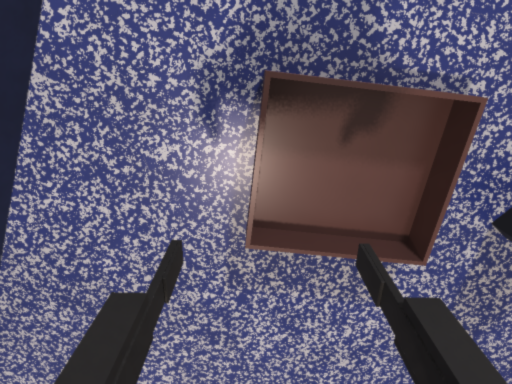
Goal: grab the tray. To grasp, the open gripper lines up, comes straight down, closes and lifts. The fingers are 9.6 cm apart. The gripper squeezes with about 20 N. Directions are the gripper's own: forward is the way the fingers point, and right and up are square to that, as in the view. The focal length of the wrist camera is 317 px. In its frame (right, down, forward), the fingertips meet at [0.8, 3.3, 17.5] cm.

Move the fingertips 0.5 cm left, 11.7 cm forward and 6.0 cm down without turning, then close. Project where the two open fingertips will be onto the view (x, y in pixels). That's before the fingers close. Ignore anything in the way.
[207, 237] and [306, 239]

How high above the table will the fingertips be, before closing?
1.1 cm

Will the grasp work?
No

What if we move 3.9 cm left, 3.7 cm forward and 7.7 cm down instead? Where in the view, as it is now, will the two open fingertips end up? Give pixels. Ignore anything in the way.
[147, 311] and [275, 313]

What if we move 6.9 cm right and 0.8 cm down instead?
[307, 266] and [477, 269]
